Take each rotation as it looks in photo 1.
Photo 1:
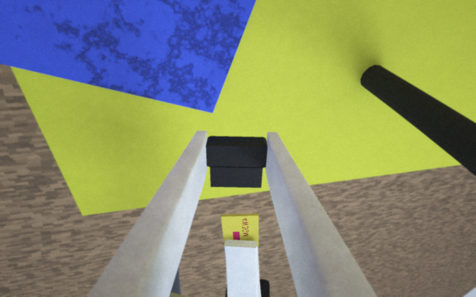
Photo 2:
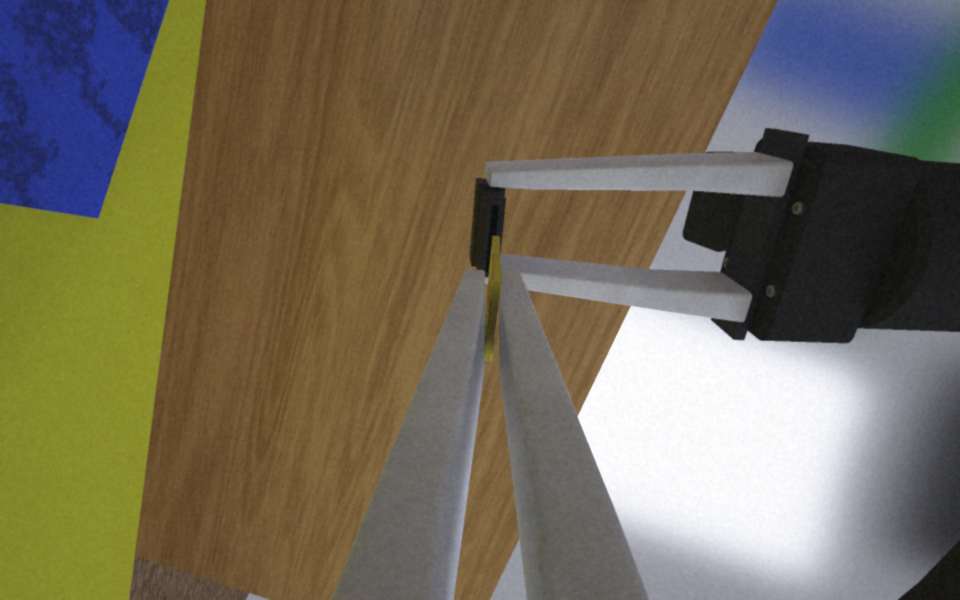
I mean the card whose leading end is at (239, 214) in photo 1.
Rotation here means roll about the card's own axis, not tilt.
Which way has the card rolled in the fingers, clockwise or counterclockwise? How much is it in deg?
counterclockwise, 5 degrees
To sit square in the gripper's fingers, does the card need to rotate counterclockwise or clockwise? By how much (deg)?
clockwise, 5 degrees
